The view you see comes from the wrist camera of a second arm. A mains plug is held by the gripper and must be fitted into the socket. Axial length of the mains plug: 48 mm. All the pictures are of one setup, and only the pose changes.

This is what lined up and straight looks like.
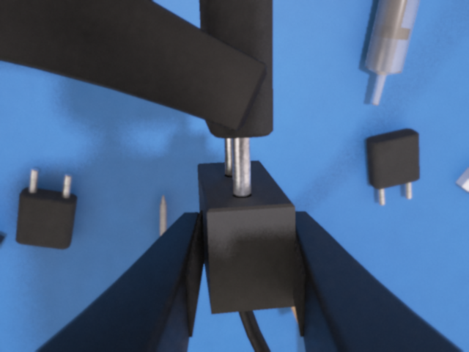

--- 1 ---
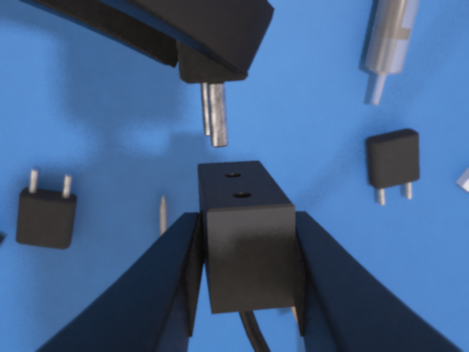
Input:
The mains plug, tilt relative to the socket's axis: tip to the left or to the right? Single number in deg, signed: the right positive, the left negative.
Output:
2
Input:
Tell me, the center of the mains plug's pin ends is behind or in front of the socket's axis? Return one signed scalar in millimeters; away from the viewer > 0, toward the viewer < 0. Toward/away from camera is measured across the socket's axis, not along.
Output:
-0.3
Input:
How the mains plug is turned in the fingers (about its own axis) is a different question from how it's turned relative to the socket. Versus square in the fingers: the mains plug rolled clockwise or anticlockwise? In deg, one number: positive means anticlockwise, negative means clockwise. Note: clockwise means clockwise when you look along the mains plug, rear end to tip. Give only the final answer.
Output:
-23
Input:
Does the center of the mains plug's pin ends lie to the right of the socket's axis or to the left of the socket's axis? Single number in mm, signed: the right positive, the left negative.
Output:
-5.4
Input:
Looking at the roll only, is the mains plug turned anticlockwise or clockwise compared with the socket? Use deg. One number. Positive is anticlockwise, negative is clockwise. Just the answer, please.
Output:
2
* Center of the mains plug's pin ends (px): (215, 140)
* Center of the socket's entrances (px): (237, 184)

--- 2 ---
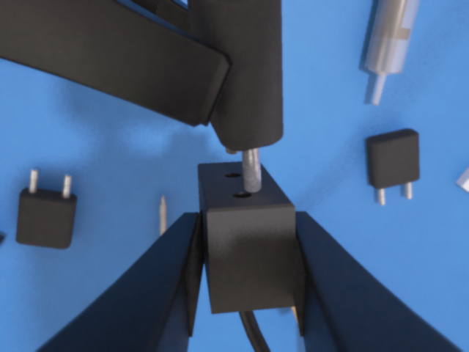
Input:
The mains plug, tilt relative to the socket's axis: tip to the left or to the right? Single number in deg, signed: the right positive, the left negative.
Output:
3
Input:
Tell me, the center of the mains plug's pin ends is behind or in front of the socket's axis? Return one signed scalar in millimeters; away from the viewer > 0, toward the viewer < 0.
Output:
2.2
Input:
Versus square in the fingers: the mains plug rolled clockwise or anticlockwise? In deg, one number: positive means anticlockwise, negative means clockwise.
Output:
30
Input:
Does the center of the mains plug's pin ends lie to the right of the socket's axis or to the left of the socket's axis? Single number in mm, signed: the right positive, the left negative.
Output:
1.5
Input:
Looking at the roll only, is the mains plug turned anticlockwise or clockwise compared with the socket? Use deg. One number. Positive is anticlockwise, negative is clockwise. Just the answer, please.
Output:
7
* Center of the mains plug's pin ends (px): (242, 168)
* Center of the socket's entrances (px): (237, 184)
